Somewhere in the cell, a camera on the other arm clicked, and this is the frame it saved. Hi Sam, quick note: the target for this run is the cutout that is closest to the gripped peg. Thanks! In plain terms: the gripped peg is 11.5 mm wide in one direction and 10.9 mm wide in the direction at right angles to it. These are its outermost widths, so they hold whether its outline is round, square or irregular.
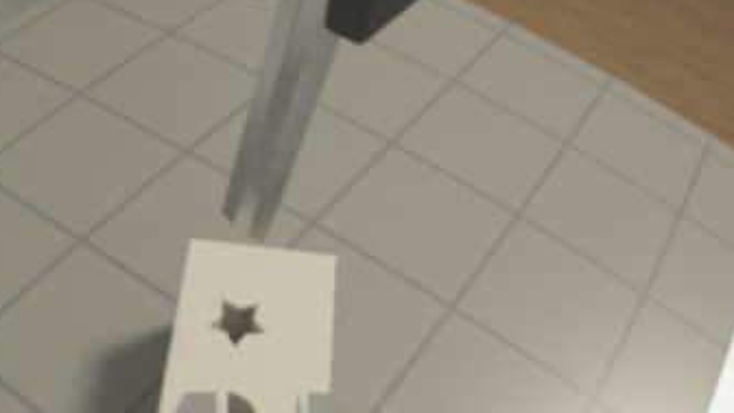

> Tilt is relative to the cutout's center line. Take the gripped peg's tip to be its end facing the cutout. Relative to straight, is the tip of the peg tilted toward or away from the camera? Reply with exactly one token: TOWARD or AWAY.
AWAY
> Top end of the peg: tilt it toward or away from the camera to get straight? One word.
away
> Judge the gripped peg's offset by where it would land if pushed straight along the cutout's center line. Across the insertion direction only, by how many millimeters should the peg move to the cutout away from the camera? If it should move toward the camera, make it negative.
-5 mm
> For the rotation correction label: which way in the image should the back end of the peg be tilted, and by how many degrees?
Left, 8°
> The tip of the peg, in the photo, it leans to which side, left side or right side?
left
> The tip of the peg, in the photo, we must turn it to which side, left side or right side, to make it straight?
right
